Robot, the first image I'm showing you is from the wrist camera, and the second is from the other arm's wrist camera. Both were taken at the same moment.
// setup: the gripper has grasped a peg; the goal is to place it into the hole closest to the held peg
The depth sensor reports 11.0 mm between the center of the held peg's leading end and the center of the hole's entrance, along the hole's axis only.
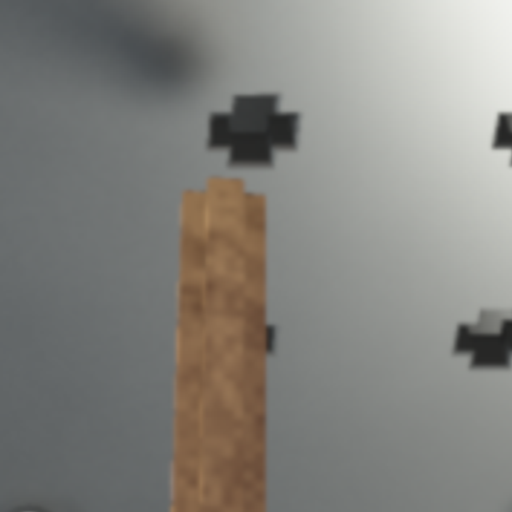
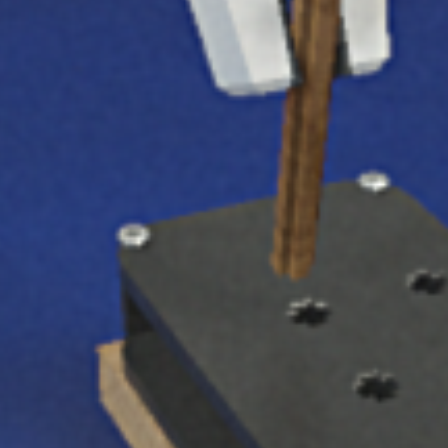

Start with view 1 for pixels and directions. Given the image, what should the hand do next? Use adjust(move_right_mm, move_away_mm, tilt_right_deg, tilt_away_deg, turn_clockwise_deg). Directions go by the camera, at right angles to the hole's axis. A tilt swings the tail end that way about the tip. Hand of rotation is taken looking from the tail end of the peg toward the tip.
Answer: adjust(3.5, 1.5, 6, -13, 0)

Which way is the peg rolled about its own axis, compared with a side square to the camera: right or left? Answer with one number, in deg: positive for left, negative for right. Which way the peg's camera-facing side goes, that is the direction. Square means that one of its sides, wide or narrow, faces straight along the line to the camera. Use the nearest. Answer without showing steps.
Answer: -3
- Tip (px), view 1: [223, 199]
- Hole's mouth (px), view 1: [254, 131]
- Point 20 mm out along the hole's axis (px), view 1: [275, 275]
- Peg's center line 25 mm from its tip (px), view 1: [219, 451]
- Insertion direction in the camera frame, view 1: [-0.02, -0.65, 0.76]
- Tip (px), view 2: [292, 267]
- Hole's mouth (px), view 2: [310, 313]
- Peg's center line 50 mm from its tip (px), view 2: [311, 60]
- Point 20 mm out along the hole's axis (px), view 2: [313, 223]
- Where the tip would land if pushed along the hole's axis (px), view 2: [291, 315]
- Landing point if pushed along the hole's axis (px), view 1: [214, 123]
